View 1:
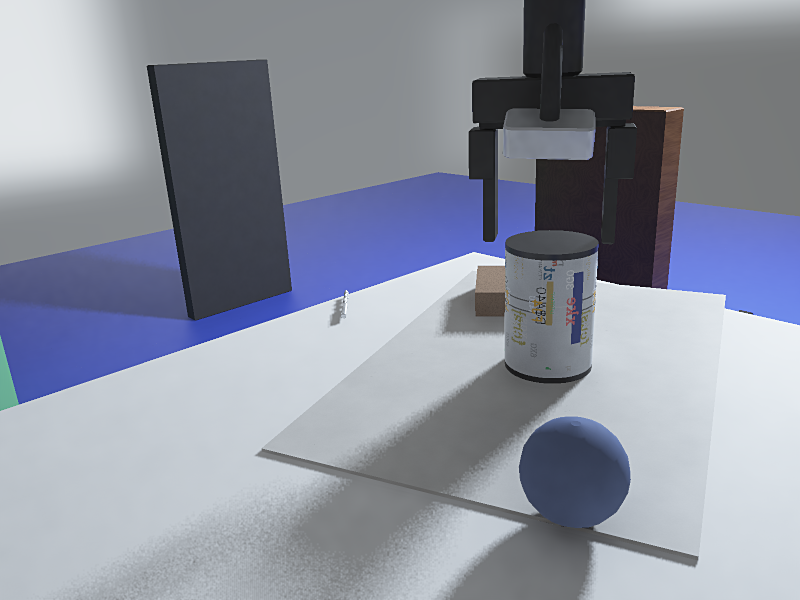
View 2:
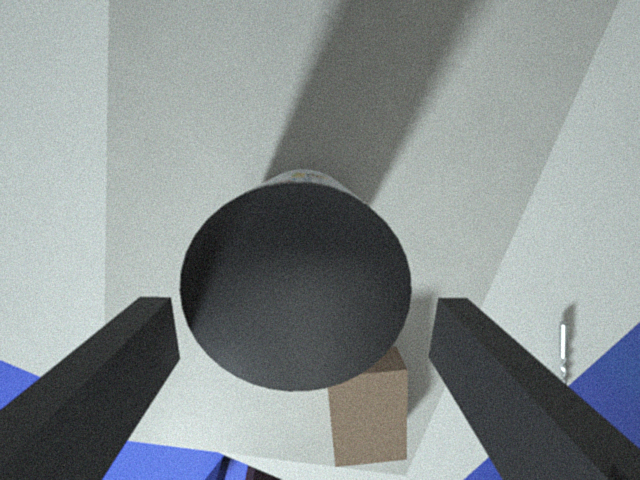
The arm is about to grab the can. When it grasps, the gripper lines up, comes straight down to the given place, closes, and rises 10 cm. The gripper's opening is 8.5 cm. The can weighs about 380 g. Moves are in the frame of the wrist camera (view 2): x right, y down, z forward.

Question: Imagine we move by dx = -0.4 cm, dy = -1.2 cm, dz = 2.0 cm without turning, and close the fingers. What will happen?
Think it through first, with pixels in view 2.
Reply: Open fingertips: (193, 279) and (401, 280)
Their height above the table: 8.6 cm
Way in: clear.
The fingers overlap it by 2.4 cm from their tips.
Width at the pads: 7.3 cm
Once gripped, the pads press on it head-on.
Weight: about 380 g
Center of mass: (302, 246), 0.4 cm horizontally from the middle of where it's gripped
The pads can hold that.
Answer: It's held firmly, and lifts cleanly.

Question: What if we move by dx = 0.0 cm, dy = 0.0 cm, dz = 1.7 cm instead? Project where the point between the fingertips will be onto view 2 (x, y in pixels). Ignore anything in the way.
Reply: (309, 312)

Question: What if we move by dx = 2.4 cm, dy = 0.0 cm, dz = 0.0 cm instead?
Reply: (377, 325)
